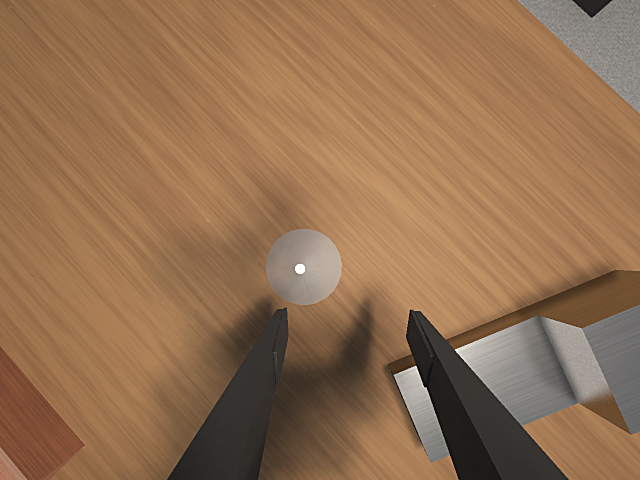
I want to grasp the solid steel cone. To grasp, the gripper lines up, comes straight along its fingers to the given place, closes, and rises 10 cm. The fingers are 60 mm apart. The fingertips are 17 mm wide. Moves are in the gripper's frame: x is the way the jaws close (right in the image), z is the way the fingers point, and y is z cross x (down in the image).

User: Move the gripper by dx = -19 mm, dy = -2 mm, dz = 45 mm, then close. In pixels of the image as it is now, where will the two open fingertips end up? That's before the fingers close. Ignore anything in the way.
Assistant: (268, 272) and (359, 273)

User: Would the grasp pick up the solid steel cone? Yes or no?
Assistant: No

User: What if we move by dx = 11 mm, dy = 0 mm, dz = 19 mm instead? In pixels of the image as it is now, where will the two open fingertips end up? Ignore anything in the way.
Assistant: (311, 300) and (418, 301)

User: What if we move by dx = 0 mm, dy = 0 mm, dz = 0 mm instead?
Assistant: (287, 321) and (406, 323)
